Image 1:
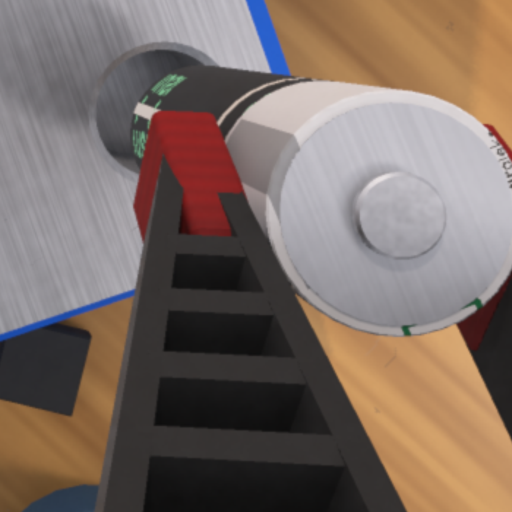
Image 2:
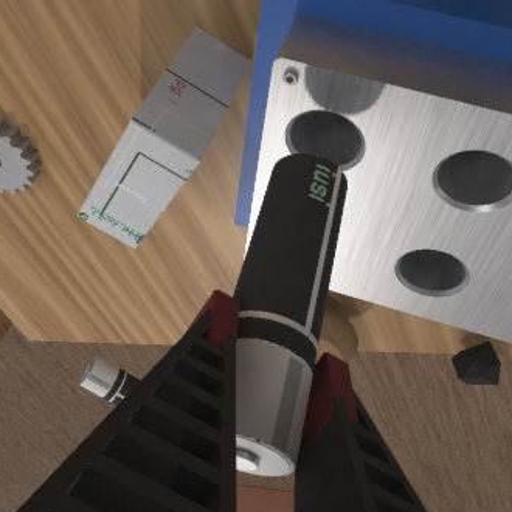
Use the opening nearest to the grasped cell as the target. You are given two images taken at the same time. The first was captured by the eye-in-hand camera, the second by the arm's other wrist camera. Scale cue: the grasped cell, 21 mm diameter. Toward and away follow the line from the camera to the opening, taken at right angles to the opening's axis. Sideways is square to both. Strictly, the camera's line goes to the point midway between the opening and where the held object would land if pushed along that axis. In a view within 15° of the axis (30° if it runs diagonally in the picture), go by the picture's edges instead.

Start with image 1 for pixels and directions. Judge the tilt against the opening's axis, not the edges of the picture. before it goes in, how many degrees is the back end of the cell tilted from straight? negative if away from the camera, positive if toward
+4.6°
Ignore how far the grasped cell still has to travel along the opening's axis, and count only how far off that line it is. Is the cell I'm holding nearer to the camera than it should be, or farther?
It's farther than it should be.
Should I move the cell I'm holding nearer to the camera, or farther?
I should move it nearer.
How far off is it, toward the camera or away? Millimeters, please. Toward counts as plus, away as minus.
-1.5 mm
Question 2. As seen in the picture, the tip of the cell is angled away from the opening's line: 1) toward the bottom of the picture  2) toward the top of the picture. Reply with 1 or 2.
1
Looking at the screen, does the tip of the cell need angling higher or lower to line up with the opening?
Higher
